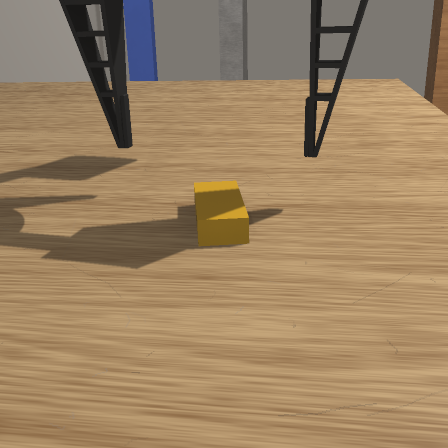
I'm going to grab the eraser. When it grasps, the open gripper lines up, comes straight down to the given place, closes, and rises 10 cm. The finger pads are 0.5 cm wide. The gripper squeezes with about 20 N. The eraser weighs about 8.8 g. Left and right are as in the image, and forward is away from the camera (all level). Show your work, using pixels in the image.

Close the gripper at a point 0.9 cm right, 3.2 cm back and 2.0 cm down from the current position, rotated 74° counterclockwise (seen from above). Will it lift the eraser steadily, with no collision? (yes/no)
Open fingertips: (174, 248) and (280, 187)
Their height above the table: 0.4 cm
Way in: clear.
The fingers overlap it by 0.7 cm from their tips.
Width at the pads: 3.4 cm
Once gripped, the pads press on it about 10° from head-on.
Weight: about 8.8 g
Center of mass: (219, 210), 0.9 cm horizontally from the middle of where it's gripped
The pads can hold that.
Answer: yes
